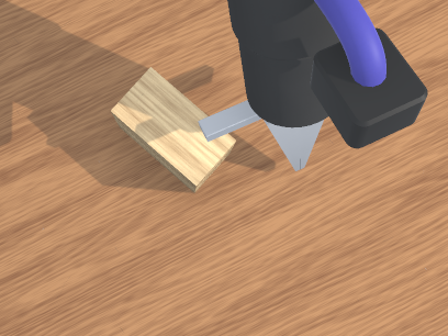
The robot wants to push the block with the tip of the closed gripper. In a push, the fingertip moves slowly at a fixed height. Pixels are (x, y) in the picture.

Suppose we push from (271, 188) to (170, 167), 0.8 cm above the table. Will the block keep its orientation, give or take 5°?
No
